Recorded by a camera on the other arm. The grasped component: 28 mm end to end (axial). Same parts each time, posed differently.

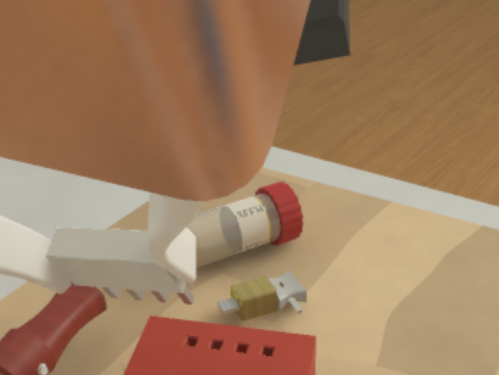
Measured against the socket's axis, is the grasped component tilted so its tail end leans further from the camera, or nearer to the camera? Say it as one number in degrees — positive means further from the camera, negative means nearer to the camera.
-13.5
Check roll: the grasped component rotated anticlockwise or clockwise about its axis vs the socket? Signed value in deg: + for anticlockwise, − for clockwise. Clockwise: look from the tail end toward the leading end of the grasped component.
-3.1
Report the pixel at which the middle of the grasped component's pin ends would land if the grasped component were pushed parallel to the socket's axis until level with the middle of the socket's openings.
(162,335)

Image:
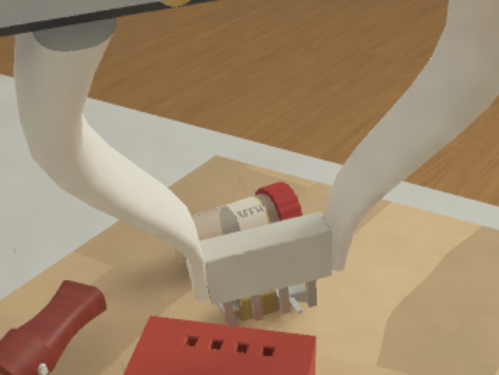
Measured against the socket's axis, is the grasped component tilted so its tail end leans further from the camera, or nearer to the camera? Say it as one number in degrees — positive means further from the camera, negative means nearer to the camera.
1.0
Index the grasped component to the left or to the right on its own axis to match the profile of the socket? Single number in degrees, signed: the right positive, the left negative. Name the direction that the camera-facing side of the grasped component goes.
-27.0
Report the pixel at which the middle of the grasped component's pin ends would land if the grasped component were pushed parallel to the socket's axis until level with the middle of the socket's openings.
(273,341)

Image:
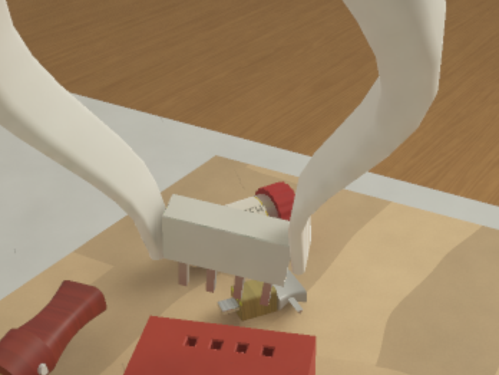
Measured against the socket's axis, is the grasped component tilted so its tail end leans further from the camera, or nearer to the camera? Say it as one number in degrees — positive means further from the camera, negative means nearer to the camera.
-6.7
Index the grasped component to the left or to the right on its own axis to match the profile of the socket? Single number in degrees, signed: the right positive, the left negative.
0.0
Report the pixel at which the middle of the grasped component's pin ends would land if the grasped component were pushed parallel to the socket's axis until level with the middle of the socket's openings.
(229,330)

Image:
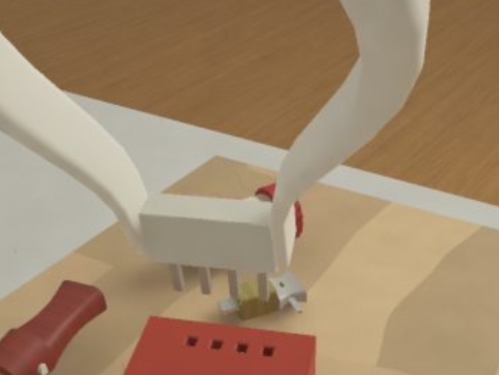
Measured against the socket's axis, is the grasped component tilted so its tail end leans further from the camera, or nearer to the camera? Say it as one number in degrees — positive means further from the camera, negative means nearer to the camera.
0.0
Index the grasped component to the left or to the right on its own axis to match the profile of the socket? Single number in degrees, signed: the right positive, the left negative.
0.0
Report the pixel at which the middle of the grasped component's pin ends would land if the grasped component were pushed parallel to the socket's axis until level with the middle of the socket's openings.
(228,346)

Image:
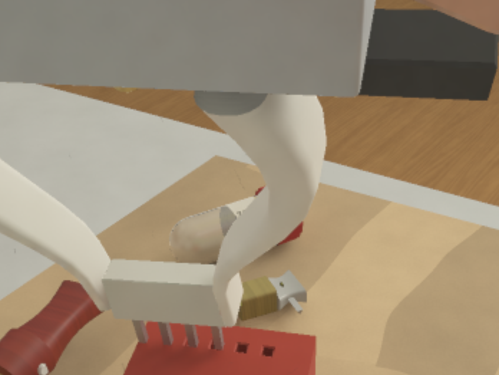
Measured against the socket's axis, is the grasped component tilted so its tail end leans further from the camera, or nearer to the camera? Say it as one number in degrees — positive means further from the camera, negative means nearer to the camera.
2.6
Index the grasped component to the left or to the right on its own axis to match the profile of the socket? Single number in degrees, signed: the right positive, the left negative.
-2.2
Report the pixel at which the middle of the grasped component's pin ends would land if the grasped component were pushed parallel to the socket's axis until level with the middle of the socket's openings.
(181,345)
